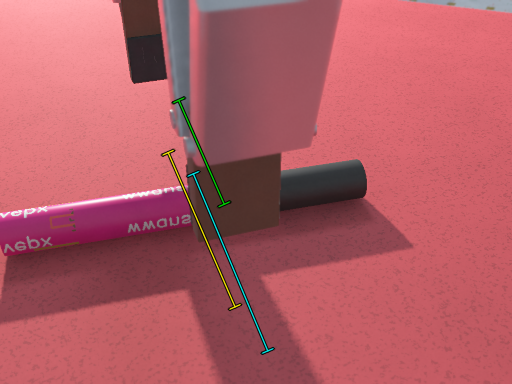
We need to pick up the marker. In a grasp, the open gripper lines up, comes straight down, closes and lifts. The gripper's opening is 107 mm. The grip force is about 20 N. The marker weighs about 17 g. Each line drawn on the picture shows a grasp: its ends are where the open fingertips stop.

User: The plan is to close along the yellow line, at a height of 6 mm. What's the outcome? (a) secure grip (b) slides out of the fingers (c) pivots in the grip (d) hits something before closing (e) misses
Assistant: a
